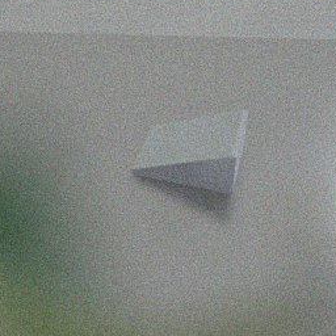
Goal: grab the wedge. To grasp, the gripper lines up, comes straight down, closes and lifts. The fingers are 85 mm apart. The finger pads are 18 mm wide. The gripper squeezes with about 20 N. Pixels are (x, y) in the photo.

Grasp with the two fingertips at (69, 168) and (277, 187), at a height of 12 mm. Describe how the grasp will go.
It slips out as the fingers close.
